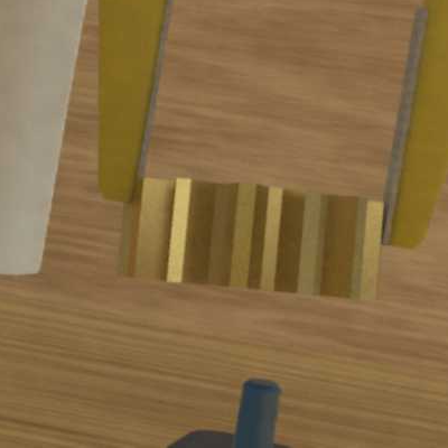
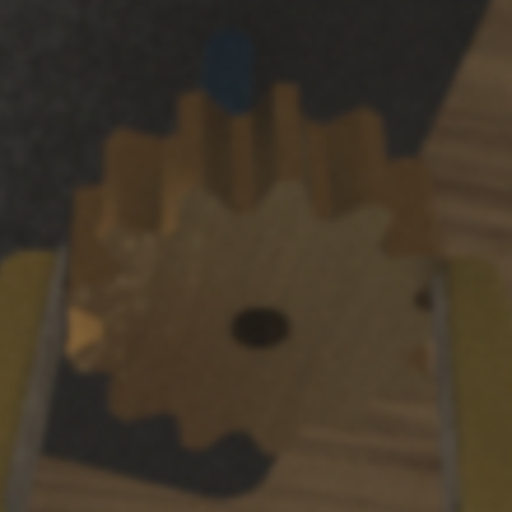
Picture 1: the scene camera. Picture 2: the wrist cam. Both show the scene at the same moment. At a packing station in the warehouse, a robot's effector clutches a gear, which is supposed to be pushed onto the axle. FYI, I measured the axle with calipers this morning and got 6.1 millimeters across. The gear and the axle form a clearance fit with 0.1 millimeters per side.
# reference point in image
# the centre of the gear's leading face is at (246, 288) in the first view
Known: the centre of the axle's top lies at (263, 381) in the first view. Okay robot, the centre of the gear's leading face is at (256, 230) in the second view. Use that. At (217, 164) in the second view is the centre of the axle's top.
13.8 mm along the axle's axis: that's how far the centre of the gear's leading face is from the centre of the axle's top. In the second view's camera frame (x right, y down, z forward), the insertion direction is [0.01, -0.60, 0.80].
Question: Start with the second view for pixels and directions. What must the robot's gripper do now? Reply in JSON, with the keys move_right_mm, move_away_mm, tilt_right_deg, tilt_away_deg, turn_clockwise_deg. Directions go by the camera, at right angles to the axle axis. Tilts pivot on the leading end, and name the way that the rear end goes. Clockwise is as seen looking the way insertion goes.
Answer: {"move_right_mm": -4.9, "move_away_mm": 1.2, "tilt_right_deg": -4, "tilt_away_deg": -7, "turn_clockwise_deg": 0}
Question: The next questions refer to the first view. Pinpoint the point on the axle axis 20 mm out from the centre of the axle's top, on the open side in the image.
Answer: (285, 252)
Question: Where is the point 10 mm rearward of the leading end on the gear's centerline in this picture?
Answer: (252, 222)
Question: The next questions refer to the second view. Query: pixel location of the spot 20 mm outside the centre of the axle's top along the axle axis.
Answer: (206, 270)
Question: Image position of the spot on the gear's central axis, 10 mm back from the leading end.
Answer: (259, 296)
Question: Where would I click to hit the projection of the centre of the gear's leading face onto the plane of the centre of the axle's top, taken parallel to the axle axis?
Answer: (261, 159)
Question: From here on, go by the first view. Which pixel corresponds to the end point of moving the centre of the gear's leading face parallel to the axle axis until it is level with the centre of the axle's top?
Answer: (231, 377)
